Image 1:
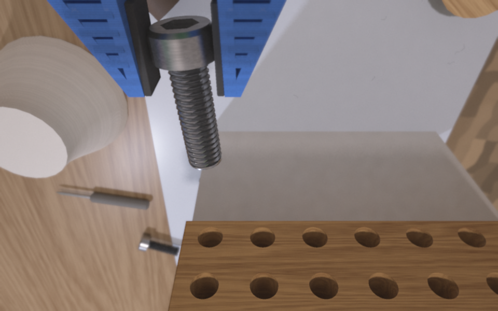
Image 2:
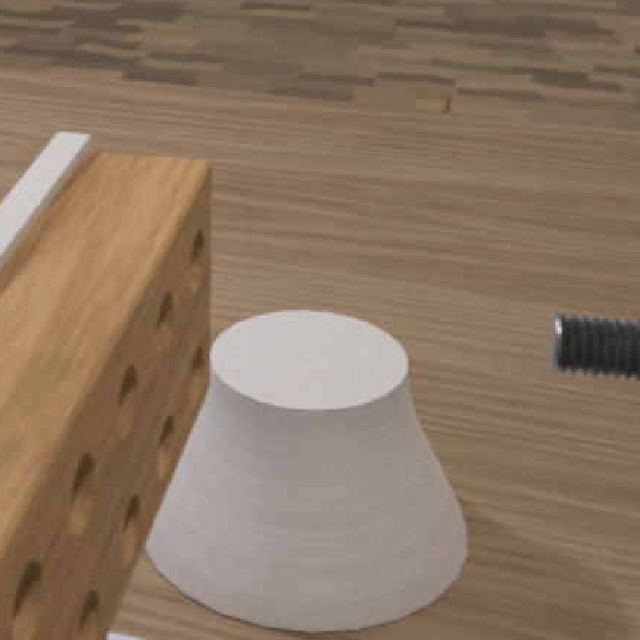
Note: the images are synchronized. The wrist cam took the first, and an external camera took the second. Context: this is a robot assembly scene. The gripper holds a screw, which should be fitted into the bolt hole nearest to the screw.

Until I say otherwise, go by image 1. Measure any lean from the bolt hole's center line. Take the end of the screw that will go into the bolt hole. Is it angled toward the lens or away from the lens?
Toward the lens
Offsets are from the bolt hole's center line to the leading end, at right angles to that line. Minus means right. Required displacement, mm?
7 mm
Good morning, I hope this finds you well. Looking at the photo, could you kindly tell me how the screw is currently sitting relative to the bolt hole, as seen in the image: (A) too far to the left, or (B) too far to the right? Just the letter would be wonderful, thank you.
B
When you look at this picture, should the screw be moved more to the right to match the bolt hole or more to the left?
left
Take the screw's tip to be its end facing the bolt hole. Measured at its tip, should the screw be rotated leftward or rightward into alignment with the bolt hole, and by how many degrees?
Leftward, 3°
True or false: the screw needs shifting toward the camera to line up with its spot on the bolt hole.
True
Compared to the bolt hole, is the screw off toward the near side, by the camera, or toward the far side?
Toward the far side, 5 mm.
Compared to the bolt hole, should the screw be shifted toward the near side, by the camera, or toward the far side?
Toward the near side, 5 mm.
